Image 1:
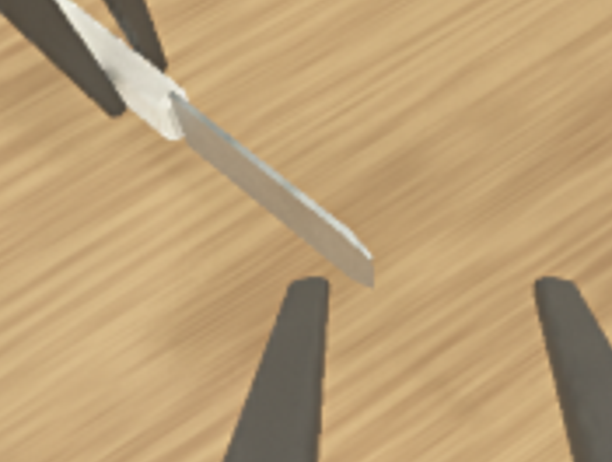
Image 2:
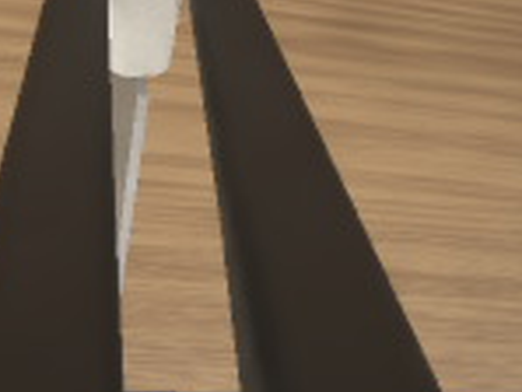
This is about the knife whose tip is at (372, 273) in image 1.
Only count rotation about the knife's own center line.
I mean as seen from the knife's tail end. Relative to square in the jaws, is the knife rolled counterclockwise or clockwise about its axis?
counterclockwise
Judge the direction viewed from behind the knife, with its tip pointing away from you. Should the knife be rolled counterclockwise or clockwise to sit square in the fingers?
clockwise
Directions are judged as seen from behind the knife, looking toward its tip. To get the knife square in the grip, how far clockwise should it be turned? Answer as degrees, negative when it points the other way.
7
